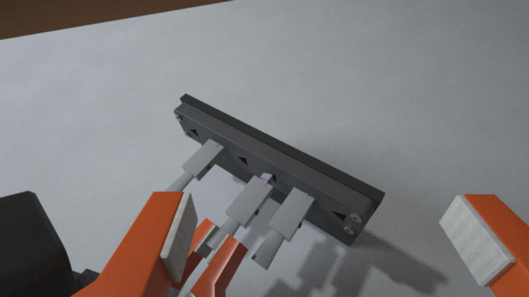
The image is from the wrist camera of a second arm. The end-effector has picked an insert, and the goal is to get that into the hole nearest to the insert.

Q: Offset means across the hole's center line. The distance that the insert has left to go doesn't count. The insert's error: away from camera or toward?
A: Toward the camera.

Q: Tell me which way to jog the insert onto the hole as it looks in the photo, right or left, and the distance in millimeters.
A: Right, 1.4 millimeters
